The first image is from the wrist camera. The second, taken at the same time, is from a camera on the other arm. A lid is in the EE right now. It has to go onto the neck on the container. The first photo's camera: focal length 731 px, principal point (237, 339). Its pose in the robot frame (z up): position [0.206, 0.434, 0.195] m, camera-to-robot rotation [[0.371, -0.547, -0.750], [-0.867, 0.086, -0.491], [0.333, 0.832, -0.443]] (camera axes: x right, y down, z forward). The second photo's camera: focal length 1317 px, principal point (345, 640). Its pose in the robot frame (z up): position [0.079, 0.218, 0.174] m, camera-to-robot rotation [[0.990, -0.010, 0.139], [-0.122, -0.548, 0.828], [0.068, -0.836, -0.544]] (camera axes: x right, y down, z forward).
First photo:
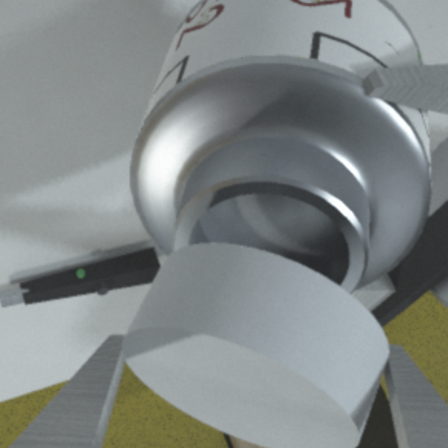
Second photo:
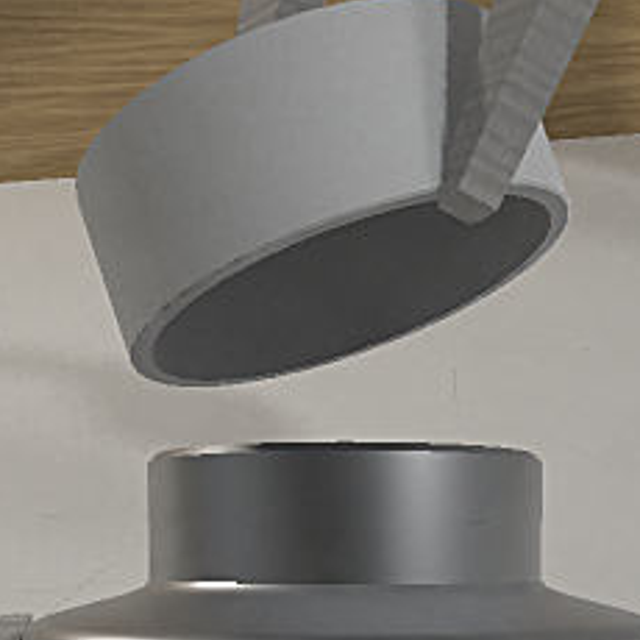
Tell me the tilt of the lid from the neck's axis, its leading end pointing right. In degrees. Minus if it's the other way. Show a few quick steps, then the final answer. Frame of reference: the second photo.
Leading end at (351, 297)
10 mm back along its center line: (322, 210)
If it were straight, that would be at (351, 202)
The difference has a component of 29.8 px left
At about 9.34 px/mm, that's 29.8 / 9.34 = 3.2 mm
Its rear end leans asin(3.2 / 10) = 19° that way, so its leading end points right
Answer: +19

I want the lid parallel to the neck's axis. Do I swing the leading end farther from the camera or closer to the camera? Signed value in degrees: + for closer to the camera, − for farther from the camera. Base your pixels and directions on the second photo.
-7

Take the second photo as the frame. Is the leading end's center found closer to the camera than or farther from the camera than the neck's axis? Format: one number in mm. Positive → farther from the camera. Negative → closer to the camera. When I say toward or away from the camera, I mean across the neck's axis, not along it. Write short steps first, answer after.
The second photo: leading end at (351, 297), neck at (345, 456)
The first photo: leading end at (271, 318), neck at (268, 257)
Let g be the gap along the axis, d the offset away from the second photo's camera, and s the offset to the right in the second photo
s ≈ 0.7 mm
In the second photo it looks 16.9 mm out along the axis: 1.0 g - 0.07 d = 16.9
In the first photo it looks 2.5 mm across the axis (right is positive): -0.9 d + 0.43 s = 2.5
Solving: g = 16.7 mm, d = -2.4 mm
Answer: -2.4

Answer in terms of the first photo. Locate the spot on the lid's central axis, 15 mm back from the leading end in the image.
(243, 382)

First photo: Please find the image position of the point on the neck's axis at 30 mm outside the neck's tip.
(251, 367)

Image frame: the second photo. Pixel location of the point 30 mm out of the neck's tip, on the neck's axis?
(345, 177)

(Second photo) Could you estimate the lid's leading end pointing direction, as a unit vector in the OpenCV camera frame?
[0.32, 0.95, -0.05]

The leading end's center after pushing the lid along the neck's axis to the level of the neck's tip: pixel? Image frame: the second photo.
(351, 455)

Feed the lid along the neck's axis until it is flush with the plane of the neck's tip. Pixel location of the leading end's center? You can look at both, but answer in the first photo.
(279, 260)

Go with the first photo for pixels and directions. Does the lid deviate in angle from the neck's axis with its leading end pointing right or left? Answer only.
Right
